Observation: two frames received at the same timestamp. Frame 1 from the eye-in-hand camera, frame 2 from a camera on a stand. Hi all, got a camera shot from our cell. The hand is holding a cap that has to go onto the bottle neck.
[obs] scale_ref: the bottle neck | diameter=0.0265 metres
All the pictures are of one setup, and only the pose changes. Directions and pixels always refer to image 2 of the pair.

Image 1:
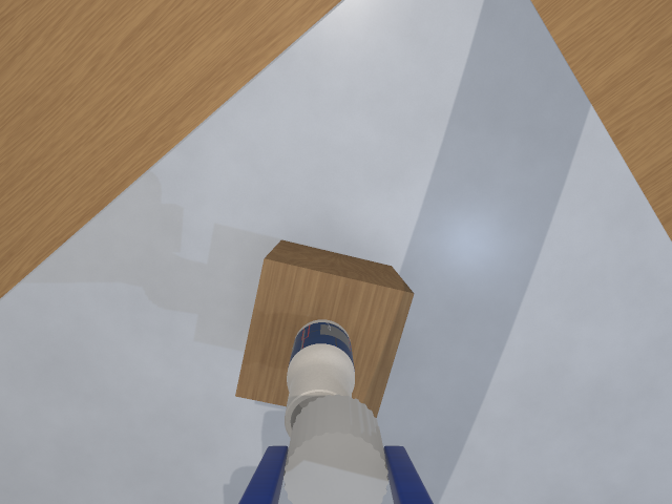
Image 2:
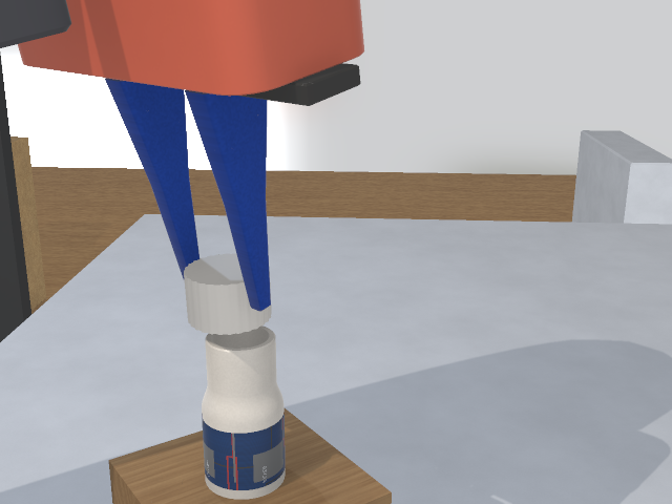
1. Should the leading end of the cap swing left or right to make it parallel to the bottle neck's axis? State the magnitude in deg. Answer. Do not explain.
1° left
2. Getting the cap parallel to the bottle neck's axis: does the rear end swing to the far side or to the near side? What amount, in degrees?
3° to the far side
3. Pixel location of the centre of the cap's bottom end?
(229, 316)
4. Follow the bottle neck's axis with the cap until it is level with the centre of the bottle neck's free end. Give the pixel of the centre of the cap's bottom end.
(230, 331)

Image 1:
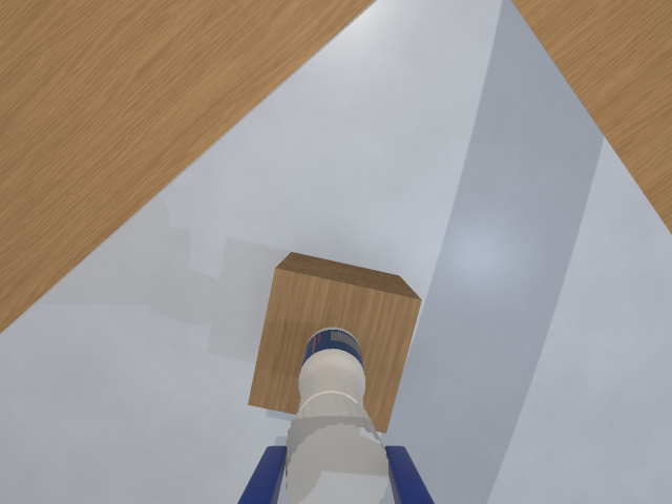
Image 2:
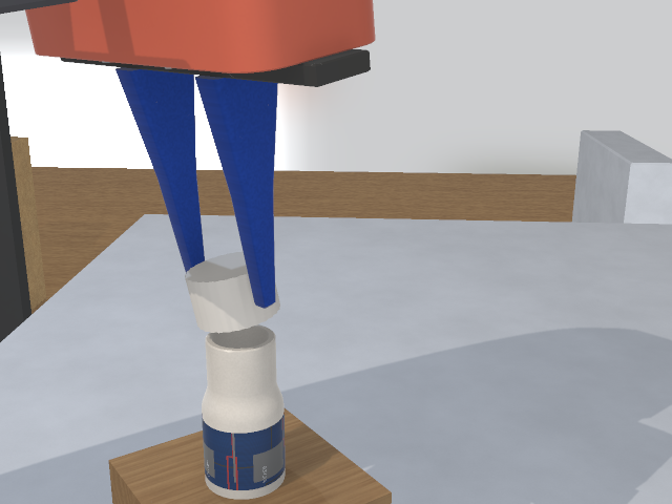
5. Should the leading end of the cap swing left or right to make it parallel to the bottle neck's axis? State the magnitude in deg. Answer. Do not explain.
11° left
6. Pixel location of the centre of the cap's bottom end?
(239, 314)
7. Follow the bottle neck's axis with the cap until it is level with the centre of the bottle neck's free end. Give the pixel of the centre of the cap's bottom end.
(239, 336)

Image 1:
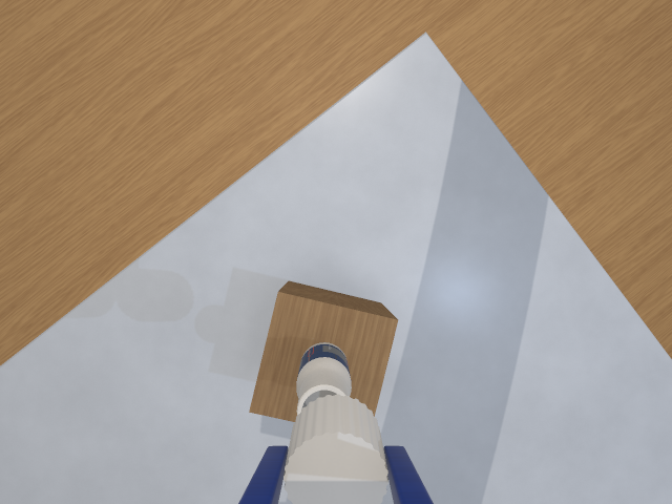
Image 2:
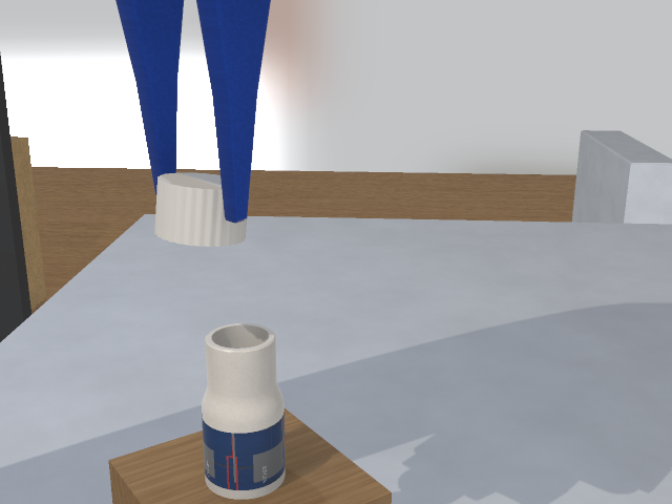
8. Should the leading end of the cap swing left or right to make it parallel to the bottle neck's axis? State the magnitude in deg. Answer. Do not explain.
6° right
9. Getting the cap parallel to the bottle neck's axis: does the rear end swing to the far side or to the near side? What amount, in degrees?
3° to the near side
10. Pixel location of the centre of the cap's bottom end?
(200, 235)
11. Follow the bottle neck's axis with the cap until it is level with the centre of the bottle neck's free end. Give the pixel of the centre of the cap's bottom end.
(205, 343)
